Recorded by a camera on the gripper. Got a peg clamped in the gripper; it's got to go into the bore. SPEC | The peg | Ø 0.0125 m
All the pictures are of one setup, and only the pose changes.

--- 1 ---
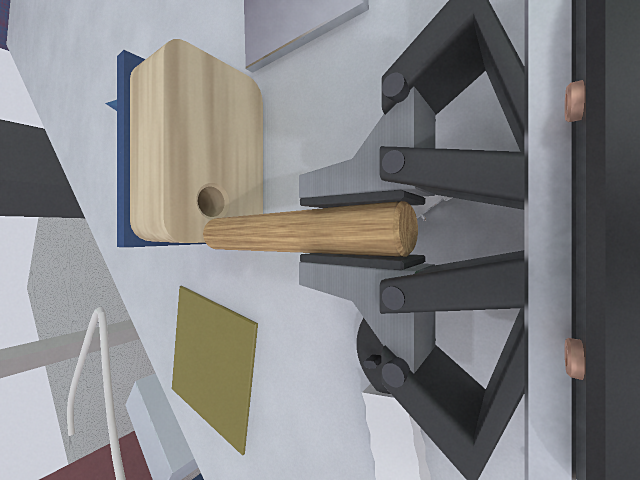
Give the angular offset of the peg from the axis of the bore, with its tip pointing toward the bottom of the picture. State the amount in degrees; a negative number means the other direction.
2
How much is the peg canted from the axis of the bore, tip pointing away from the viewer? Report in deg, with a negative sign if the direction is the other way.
4
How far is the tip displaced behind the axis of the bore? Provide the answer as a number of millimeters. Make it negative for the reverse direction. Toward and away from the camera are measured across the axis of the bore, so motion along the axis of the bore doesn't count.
-4
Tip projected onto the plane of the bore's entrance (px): (208, 233)
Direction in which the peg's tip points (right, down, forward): [-0.76, 0.02, 0.65]

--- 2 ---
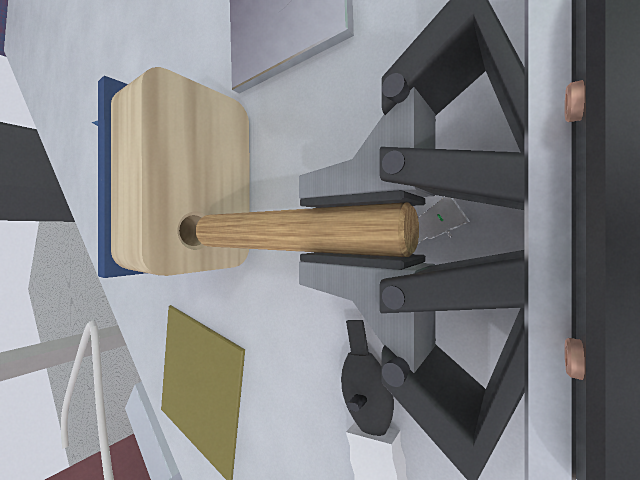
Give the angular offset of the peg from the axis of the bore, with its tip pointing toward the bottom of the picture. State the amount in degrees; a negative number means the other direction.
0
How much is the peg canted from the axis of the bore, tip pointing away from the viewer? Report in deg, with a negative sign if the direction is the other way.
0
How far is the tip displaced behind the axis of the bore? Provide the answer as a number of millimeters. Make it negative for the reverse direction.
0
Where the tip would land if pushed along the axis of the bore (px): (196, 230)
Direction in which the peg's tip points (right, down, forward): [-0.80, 0.00, 0.60]

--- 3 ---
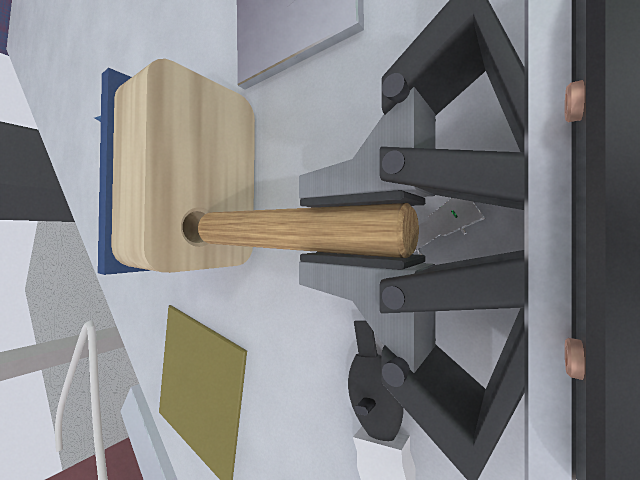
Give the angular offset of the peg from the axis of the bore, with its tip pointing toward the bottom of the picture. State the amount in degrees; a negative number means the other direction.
-1
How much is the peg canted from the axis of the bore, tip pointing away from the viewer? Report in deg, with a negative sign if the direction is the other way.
2
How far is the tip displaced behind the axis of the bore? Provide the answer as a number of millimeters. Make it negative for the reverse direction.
2
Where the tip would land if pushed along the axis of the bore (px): (204, 228)
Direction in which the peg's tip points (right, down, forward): [-0.79, -0.01, 0.62]

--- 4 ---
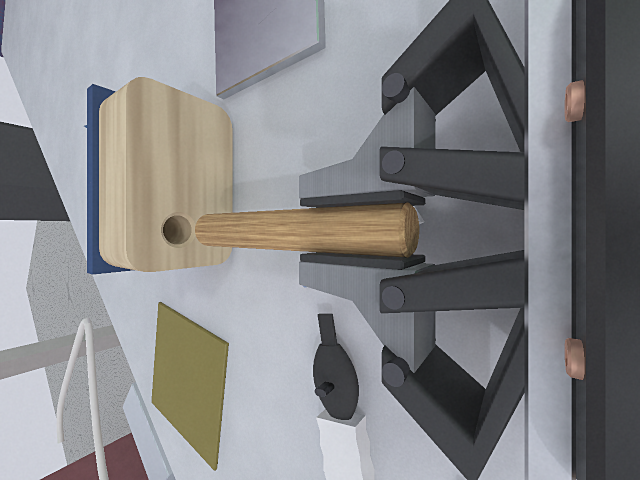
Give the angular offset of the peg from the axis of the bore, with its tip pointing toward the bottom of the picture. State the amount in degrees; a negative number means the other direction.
0
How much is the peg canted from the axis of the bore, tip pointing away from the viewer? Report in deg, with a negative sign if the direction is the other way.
0
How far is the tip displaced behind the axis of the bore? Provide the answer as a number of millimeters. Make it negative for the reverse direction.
0
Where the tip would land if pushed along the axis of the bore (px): (179, 230)
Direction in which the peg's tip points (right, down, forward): [-0.80, 0.00, 0.60]

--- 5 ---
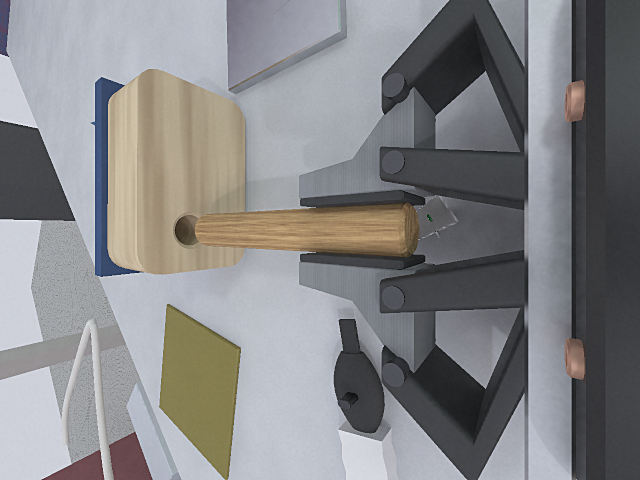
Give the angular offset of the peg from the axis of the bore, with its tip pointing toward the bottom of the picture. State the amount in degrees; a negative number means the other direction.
0
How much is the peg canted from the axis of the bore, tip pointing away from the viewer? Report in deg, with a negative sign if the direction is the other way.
0
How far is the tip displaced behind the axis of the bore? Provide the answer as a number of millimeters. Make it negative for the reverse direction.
0
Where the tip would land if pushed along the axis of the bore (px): (192, 229)
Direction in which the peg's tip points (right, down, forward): [-0.80, 0.00, 0.60]

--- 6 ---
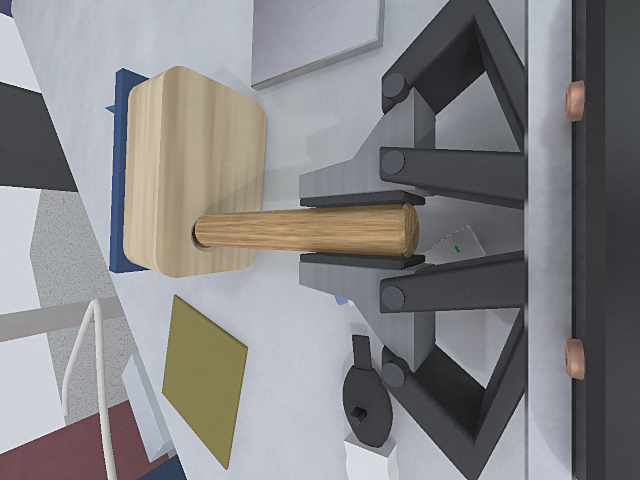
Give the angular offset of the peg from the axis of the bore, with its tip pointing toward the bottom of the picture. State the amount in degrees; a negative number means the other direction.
5
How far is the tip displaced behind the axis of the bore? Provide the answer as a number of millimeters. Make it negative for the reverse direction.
-4
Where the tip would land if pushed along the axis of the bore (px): (201, 228)
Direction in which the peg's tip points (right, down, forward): [-0.80, 0.00, 0.60]
